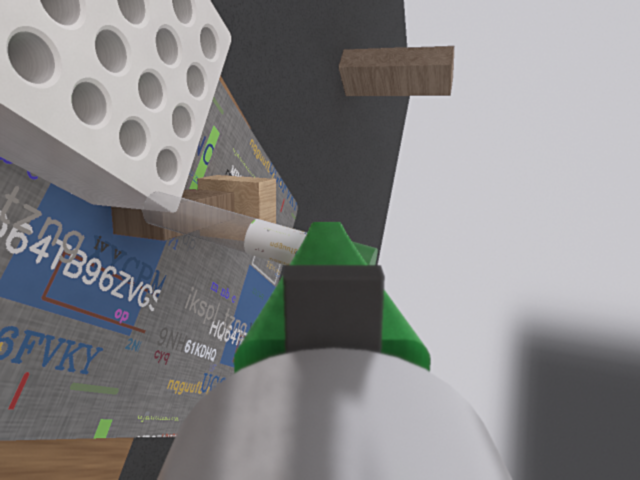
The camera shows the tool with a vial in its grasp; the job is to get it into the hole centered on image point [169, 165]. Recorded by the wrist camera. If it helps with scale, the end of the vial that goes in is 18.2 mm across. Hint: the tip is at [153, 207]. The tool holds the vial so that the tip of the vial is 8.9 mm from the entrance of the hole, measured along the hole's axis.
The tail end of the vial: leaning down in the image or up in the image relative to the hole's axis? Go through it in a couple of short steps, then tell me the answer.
Tip at [153, 207]
50 mm back along its center line: [235, 231]
If it were straight, that would be at [235, 215]
The difference has a component of 16.1 px down in the image
At about 1.98 px/mm, that's 16.1 / 1.98 = 8.1 mm
Its tail end leans asin(8.1 / 50) = 9° that way, so its tip points up in the image
Final answer: Down
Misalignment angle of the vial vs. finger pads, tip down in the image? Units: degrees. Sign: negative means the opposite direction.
-10
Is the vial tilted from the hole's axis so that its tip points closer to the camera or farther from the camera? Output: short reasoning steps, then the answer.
If it were straight, the vial would be seen about 50° from end-on
It's seen about 53° from end-on
Its tail end leans 53 - 50 = 3° farther from the camera, so its tip points closer to the camera
Final answer: Closer
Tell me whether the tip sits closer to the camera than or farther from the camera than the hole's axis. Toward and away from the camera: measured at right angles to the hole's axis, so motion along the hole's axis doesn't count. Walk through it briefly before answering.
Tip at [153, 207], hole at [169, 165]
Gap along the axis ≈ 8.9 mm
Pushed straight in, it lands at [140, 205]
Its miss has a component of 27.7 px closer to the camera
Scale that way ≈ 1.23 px/mm
Offset = 27.7 / 1.23 = 22.5 mm
Final answer: Closer
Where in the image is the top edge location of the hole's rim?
[170, 149]
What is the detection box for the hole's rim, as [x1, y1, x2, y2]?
[158, 149, 180, 181]
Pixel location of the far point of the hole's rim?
[180, 167]
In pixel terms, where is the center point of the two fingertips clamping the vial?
[326, 253]
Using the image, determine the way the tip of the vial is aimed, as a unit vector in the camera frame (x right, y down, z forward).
[-0.93, -0.26, 0.25]
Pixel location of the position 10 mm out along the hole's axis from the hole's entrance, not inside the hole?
[183, 166]
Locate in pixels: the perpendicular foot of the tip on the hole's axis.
[182, 166]
